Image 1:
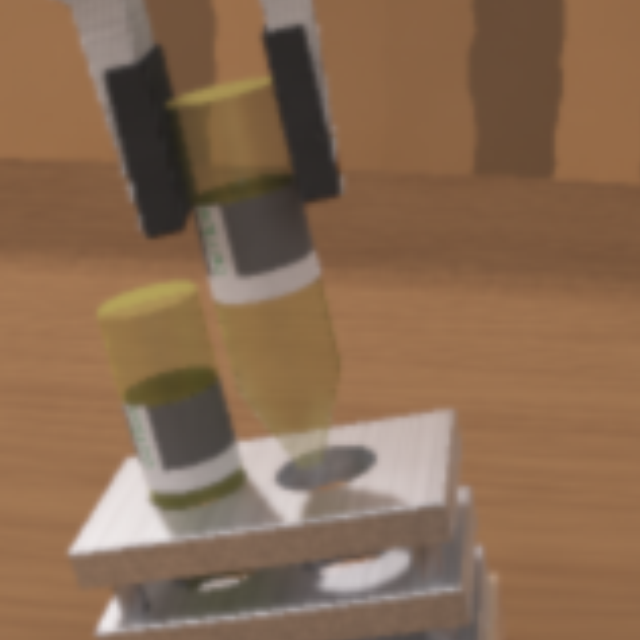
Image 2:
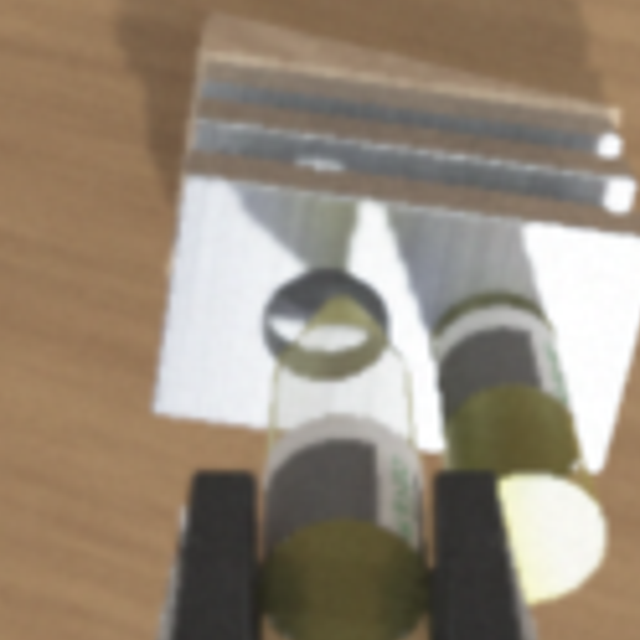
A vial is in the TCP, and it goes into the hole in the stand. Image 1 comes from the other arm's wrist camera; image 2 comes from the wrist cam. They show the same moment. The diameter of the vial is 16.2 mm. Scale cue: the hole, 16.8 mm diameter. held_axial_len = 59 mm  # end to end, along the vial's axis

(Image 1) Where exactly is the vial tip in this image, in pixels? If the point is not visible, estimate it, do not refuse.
(310, 462)
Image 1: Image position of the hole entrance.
(325, 467)
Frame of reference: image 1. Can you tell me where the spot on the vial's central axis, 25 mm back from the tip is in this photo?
(273, 312)
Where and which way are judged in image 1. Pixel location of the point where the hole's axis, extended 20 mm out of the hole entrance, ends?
(297, 351)
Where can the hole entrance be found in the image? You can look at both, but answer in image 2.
(326, 326)
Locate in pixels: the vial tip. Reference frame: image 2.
(341, 309)
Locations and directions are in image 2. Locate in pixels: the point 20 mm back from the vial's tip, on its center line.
(342, 417)
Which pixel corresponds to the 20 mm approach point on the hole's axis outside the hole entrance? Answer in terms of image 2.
(326, 433)
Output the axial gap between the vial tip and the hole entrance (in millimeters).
3.4
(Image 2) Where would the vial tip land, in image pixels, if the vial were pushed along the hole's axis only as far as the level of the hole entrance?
(340, 293)
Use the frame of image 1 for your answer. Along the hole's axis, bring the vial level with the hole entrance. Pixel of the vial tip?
(315, 482)
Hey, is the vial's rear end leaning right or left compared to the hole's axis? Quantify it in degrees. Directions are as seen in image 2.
0 degrees
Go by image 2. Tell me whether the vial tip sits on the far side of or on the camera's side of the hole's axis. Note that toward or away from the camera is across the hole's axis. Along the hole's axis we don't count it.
Camera's side
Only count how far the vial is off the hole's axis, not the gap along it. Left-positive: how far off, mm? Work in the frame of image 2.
-1.8 mm
